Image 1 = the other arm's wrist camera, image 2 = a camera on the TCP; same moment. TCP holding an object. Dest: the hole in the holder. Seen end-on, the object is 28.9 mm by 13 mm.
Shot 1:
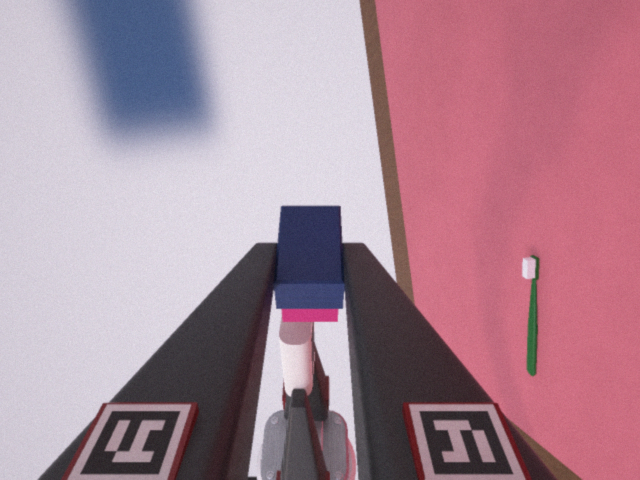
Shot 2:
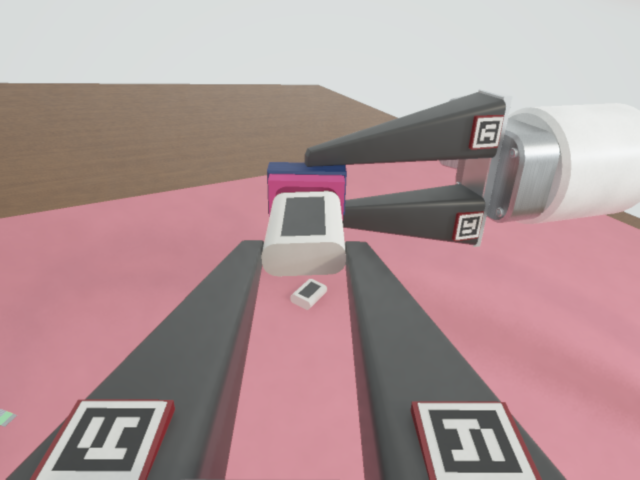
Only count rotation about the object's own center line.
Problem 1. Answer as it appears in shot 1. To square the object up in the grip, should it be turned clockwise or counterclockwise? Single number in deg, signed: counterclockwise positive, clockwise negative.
+3
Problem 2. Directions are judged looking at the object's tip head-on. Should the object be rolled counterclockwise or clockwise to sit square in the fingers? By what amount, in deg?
Counterclockwise, 3°
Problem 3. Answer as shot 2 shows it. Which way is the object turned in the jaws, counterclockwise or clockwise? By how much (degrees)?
Counterclockwise, 3°
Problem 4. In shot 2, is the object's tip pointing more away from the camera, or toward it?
Away
